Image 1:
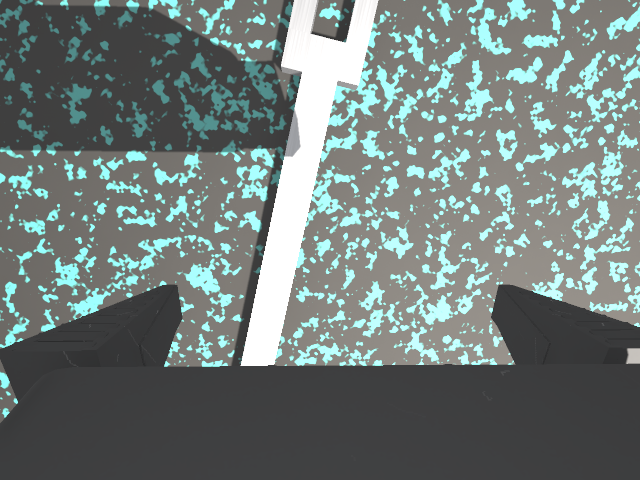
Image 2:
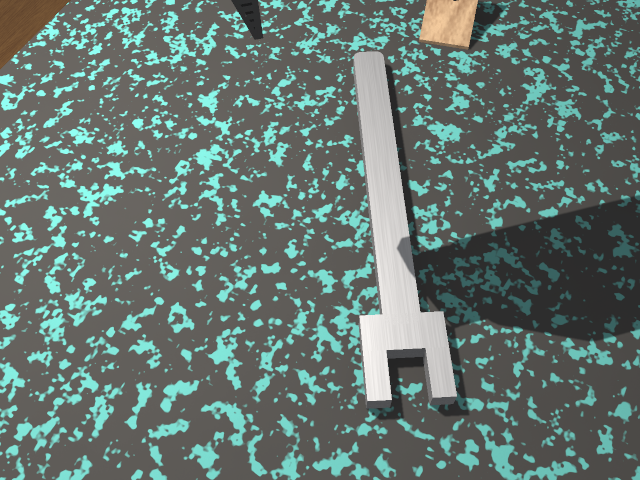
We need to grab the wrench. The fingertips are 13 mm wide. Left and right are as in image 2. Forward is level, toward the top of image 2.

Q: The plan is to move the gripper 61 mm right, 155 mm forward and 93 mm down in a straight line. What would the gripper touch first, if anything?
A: Nothing
